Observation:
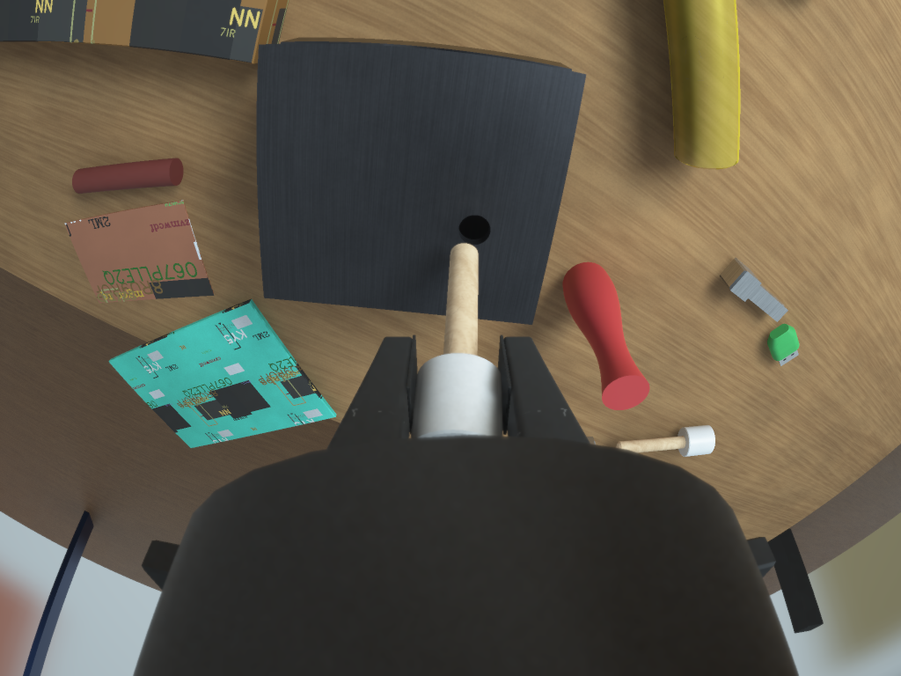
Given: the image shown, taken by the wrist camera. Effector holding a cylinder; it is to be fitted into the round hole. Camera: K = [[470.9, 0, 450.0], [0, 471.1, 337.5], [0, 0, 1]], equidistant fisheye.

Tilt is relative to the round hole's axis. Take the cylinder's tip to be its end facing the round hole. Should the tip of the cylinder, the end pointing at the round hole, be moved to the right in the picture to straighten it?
No

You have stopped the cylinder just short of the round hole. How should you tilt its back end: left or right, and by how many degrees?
Right, 4°

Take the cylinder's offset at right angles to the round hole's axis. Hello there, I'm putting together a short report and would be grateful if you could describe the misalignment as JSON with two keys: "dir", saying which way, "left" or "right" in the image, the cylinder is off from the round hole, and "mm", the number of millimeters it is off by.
{"dir": "left", "mm": 3.8}

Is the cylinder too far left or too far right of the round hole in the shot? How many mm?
Left, 3.8 mm

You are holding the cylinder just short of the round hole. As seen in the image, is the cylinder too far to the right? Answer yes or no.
No

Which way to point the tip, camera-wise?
Away from the camera.

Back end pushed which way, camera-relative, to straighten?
Toward the camera.

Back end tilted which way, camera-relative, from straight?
Away from the camera.

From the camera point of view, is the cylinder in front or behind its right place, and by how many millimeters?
Behind, 3.6 mm
